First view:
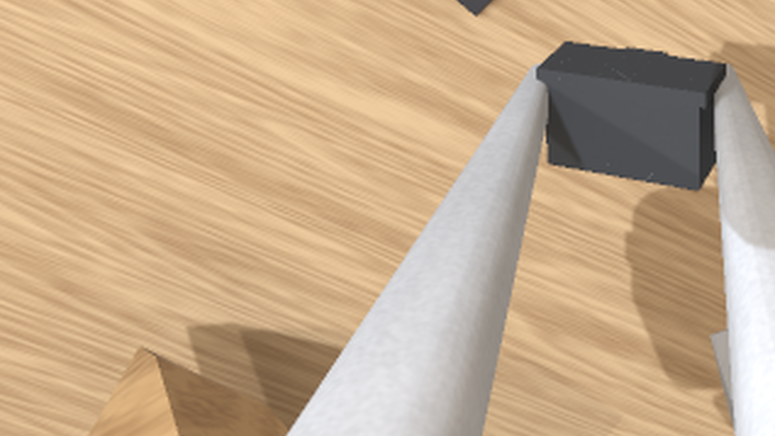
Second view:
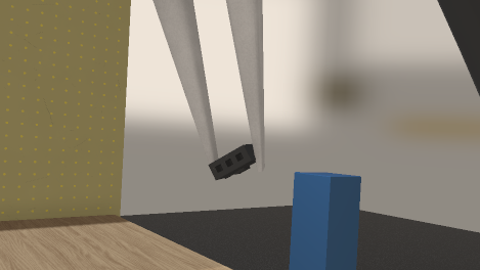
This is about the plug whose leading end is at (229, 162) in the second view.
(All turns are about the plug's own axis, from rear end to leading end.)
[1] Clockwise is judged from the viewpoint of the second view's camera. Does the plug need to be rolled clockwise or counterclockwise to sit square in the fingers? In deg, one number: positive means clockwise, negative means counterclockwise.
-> 19
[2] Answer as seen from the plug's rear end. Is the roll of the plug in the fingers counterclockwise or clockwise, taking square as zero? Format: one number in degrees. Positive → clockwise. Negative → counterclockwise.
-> 19
